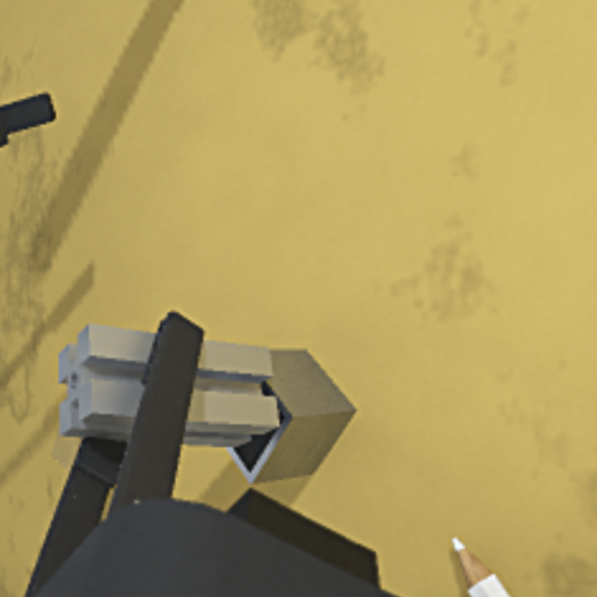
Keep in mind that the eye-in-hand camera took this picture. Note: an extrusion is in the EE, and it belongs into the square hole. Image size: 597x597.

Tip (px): (252, 398)
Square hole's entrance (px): (246, 417)
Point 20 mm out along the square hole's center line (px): (181, 422)
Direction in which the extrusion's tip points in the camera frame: [0.81, 0.23, 0.54]
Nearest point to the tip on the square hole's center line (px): (238, 418)
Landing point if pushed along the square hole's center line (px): (259, 398)
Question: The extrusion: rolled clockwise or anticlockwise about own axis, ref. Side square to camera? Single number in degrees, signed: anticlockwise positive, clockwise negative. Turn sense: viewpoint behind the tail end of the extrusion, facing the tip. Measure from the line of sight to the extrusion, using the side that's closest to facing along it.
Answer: 20
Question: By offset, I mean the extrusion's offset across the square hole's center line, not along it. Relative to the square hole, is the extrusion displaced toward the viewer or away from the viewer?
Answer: Toward the viewer
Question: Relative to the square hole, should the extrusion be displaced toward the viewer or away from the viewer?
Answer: Away from the viewer
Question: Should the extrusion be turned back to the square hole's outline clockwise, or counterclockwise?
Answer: counterclockwise
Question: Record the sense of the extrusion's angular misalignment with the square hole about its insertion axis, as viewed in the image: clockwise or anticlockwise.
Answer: clockwise
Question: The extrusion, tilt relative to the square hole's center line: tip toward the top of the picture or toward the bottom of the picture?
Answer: Down
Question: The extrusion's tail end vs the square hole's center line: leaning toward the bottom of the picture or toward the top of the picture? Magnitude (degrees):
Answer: Up, 7°
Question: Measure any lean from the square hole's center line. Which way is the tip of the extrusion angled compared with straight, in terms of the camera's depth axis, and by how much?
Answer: Toward the camera, 7°
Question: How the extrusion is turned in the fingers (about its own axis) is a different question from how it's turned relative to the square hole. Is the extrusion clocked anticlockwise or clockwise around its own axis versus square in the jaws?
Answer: Clockwise
